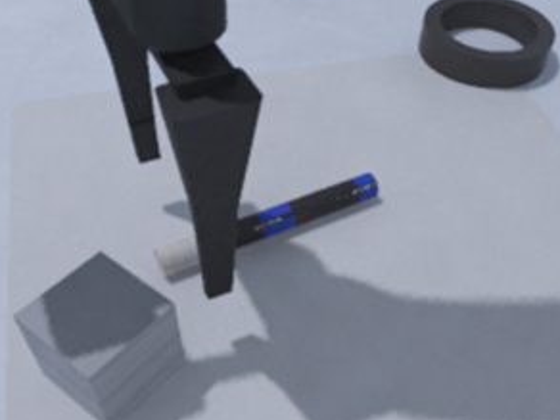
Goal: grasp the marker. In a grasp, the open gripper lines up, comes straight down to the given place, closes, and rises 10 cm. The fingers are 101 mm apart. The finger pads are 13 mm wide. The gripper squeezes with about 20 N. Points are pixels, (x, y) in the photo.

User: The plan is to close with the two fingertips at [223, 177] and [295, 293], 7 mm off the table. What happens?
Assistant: It's held firmly, and lifts cleanly.
